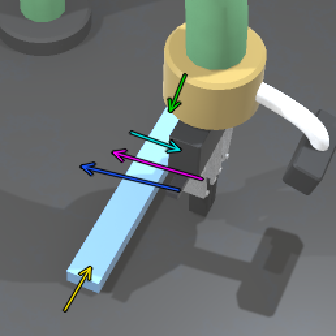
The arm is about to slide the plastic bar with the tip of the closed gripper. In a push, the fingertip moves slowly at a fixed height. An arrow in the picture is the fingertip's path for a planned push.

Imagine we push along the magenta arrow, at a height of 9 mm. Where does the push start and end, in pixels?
From (202, 179) to (113, 152)

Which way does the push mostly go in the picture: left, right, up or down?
left

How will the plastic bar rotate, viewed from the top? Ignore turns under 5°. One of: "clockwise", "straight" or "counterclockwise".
counterclockwise
